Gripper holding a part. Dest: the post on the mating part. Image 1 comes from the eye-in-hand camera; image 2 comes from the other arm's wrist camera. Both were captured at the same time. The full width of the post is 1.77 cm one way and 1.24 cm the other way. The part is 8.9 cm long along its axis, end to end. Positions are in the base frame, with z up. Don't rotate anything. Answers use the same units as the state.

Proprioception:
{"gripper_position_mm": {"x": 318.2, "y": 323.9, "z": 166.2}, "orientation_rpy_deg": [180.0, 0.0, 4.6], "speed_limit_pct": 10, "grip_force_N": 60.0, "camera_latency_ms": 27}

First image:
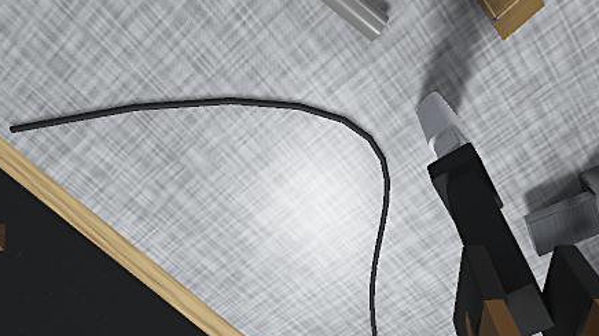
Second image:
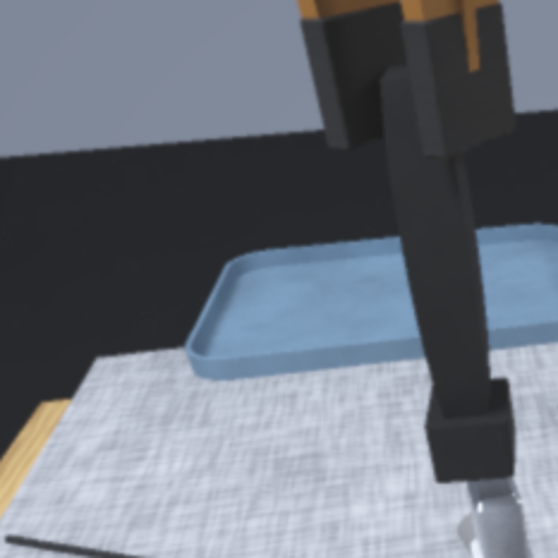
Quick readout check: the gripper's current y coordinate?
323.9 mm
